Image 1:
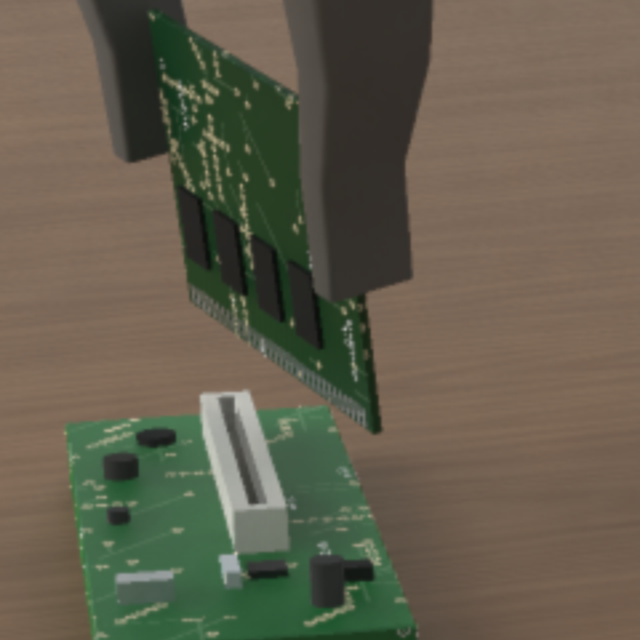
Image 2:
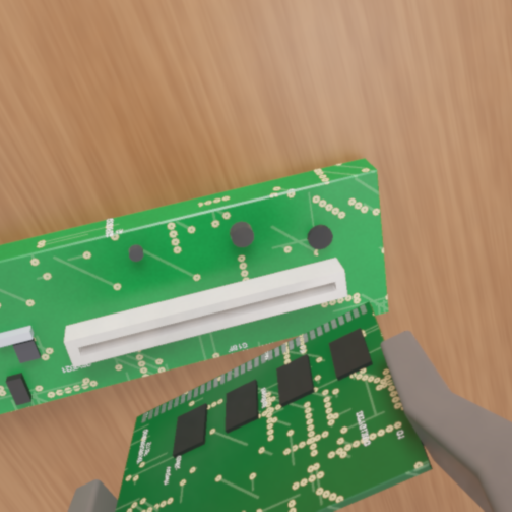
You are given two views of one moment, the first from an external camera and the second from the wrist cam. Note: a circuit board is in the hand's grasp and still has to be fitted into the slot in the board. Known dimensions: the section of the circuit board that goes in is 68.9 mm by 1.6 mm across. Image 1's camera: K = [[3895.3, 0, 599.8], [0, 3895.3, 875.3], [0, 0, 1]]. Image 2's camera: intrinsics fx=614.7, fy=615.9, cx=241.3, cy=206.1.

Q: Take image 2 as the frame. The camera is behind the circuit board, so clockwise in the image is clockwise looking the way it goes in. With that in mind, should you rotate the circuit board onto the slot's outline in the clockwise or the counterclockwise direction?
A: Rotate it in the clockwise direction.
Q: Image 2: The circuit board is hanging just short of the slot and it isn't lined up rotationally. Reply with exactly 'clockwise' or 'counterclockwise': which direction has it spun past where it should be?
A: counterclockwise
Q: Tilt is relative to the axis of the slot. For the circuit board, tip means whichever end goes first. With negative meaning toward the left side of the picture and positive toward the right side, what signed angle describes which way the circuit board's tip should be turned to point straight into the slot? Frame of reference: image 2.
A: -10°
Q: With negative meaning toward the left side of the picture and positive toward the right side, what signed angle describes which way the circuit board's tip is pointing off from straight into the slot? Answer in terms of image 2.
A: +10°
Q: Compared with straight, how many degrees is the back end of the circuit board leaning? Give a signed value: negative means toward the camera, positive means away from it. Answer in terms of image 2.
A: -5°
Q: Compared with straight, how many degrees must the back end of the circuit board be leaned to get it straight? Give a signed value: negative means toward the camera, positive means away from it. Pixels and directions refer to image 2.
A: +5°
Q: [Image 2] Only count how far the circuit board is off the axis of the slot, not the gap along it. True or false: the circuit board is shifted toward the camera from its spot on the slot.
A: False
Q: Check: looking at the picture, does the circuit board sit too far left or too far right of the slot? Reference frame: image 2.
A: Too far right
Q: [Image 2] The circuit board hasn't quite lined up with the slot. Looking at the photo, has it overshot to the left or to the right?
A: It has overshot to the right.
